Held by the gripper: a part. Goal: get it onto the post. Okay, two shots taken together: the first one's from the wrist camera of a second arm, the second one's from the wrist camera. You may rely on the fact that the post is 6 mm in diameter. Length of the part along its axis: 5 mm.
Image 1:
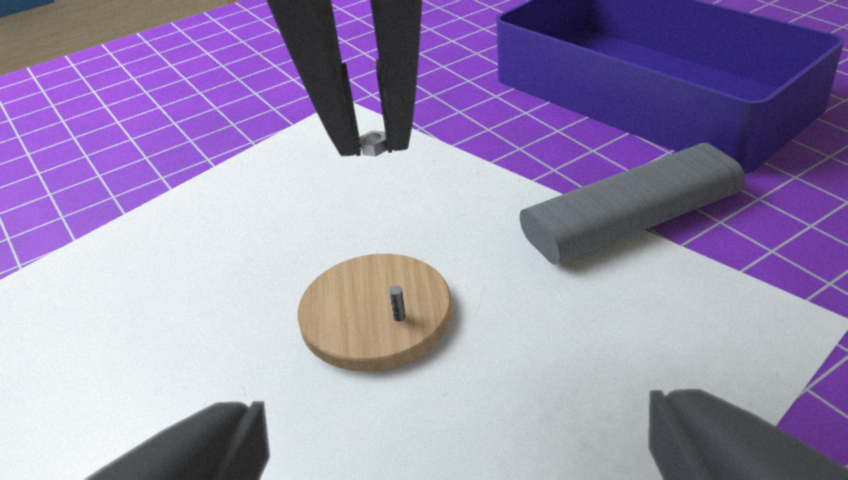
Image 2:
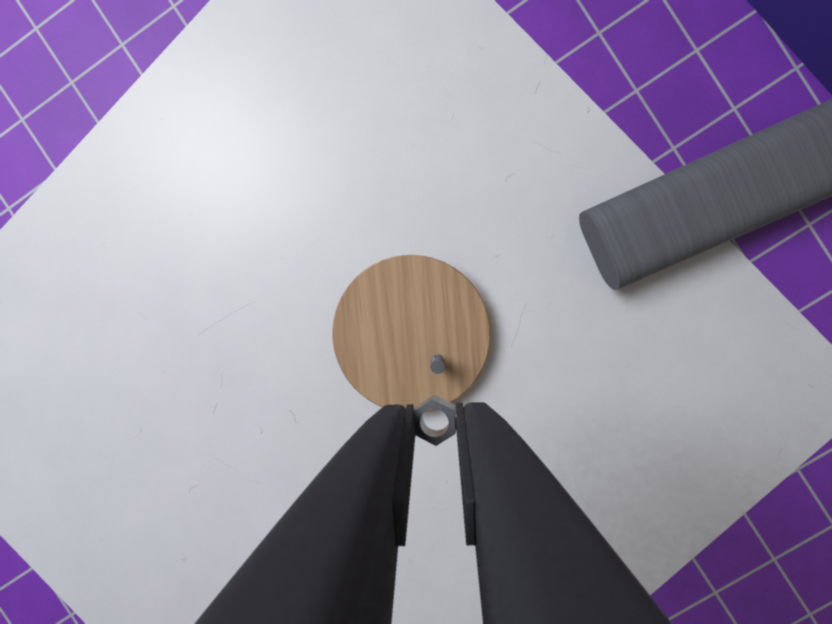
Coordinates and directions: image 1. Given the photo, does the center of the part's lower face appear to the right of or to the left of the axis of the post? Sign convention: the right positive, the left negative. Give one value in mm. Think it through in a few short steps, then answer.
Leading end at [375, 149], post at [395, 289]
Gap along the axis ≈ 70.9 mm
Pushed straight on, it lands at [395, 289]
Its miss has a component of 0.5 px to the right
Scale that way ≈ 2.33 px/mm
Offset = 0.5 / 2.33 = 0.2 mm
Final answer: +0.2

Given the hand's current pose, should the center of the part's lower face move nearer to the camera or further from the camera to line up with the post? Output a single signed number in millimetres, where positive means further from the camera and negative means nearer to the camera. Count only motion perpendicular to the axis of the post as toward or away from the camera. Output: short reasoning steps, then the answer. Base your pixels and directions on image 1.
Leading end at [375, 149], post at [395, 289]
Gap along the axis ≈ 70.9 mm
Pushed straight on, it lands at [395, 289]
Its miss has a component of 0.2 px nearer to the camera
Scale that way ≈ 1.56 px/mm
Offset = 0.2 / 1.56 = 0.1 mm
Final answer: +0.1
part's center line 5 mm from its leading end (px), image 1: [372, 138]
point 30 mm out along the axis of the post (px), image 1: [387, 235]
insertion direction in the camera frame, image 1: [0.09, 0.78, 0.62]
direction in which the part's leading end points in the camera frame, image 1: [0.18, 0.76, 0.62]
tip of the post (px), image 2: [437, 367]
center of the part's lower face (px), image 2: [436, 416]
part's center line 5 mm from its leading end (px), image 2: [434, 422]
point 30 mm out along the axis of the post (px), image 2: [436, 382]
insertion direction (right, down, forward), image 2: [0.05, -0.05, 1.00]
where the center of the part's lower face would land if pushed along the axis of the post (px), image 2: [437, 367]

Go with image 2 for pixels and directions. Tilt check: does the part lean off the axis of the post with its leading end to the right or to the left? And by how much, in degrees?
right, 5 deg

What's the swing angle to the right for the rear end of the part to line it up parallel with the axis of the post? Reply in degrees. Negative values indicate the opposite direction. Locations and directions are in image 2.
+5
